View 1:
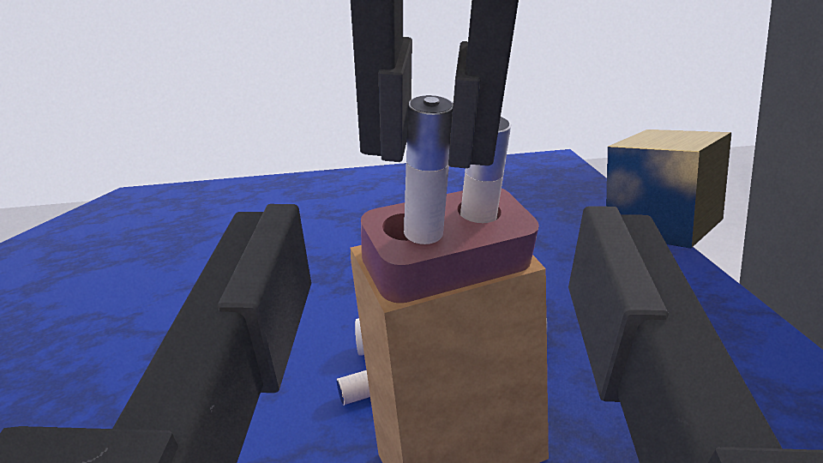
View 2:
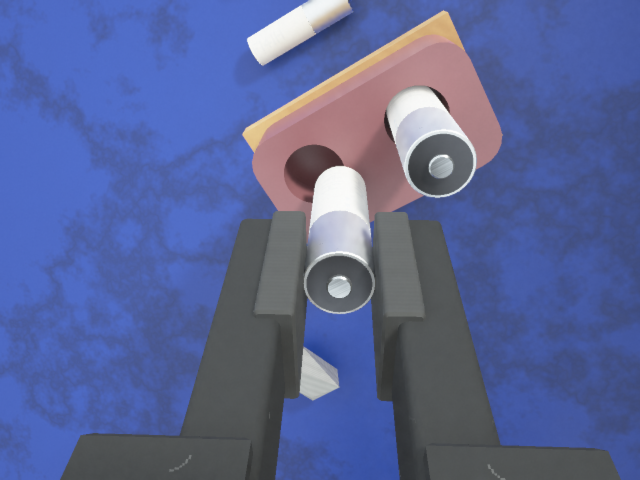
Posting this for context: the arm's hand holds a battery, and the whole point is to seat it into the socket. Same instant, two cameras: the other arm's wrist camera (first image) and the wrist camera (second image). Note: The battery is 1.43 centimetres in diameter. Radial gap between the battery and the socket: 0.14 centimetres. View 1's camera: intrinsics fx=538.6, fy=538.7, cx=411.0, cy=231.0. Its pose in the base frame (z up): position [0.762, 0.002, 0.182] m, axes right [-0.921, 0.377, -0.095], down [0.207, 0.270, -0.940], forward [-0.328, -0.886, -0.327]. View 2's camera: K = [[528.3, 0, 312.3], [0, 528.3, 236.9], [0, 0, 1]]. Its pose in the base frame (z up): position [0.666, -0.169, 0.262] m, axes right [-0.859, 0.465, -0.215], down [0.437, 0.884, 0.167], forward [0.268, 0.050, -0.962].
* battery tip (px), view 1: (423, 232)
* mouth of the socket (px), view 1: (405, 226)
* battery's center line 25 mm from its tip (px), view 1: (427, 173)
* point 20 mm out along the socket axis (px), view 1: (407, 180)
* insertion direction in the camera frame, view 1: [-0.03, 0.80, 0.60]
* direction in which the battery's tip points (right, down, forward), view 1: [-0.03, 0.80, 0.60]
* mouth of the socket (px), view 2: (314, 174)
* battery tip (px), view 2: (340, 190)
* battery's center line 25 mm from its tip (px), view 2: (339, 229)
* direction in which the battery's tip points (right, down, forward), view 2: [0.05, -0.45, 0.89]
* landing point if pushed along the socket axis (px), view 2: (340, 188)
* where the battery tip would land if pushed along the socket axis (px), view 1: (423, 235)
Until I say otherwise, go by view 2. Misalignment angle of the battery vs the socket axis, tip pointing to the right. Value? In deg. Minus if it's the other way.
0
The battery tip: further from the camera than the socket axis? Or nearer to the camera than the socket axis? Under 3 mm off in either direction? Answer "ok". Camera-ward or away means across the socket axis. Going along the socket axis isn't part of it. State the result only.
further
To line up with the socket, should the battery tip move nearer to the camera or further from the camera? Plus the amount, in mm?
nearer, 4 mm
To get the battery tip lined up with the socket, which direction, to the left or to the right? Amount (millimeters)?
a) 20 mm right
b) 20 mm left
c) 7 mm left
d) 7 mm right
c
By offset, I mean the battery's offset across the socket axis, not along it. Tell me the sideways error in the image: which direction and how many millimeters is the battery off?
Right, 7 mm
